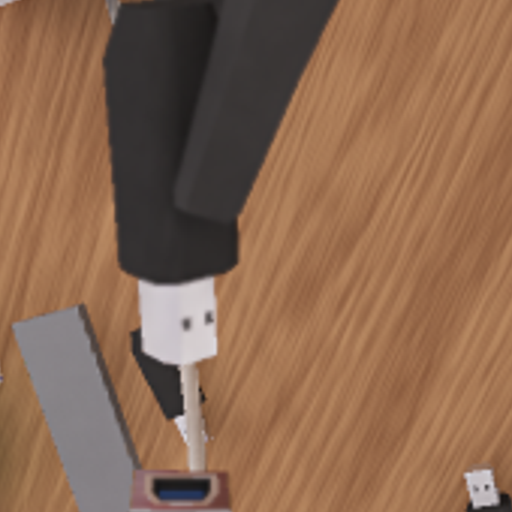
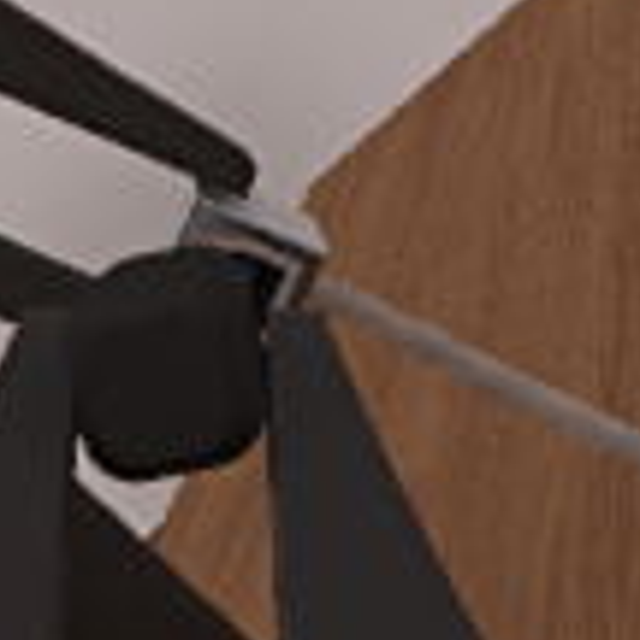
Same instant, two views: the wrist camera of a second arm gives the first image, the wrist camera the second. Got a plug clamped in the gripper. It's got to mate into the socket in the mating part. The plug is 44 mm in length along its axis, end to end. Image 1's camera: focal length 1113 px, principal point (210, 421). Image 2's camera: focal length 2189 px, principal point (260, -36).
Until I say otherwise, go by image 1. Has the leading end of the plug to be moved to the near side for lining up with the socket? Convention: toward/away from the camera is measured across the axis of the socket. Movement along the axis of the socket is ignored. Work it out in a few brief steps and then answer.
Tip at (183, 353), socket at (181, 489)
Gap along the axis ≈ 22.7 mm
Pushed straight in, it lands at (181, 505)
Its miss has a component of 15.8 px to the near side
Scale that way ≈ 3.11 px/mm
Offset = 15.8 / 3.11 = 5.1 mm
So: No
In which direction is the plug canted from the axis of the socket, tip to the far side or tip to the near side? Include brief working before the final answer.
If it were straight, the plug would be seen about 71° from end-on
It's seen about 67° from end-on
Its back end leans 71 - 67 = 4° to the near side, so its tip points to the far side
So: Far side
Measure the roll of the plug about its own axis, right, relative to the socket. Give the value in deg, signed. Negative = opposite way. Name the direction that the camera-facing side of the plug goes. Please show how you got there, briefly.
Across its tip, its midline runs from (158, 361) to (207, 345)
Matched to the socket, that would run from (153, 354) to (213, 351)
So it's rolled about 36° right
So: 36
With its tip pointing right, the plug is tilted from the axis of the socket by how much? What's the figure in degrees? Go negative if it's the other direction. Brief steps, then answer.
Tip at (183, 353)
30 mm back along its center line: (171, 125)
If it were straight, that would be at (187, 122)
The difference has a component of 15.5 px left
At about 8.18 px/mm, that's 15.5 / 8.18 = 1.9 mm
Its back end leans asin(1.9 / 30) = 4° that way, so its tip points right
So: 4
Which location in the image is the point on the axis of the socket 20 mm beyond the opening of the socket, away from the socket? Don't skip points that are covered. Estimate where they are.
(183, 359)
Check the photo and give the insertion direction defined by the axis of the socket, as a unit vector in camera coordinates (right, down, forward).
[-0.03, 0.92, 0.38]
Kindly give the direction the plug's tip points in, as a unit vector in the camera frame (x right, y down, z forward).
[0.04, 0.89, 0.45]
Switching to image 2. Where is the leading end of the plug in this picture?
(184, 318)
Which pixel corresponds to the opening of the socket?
(232, 293)
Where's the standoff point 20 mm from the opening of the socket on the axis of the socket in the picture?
(238, 335)
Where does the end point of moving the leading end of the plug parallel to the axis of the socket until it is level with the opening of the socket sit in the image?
(183, 272)
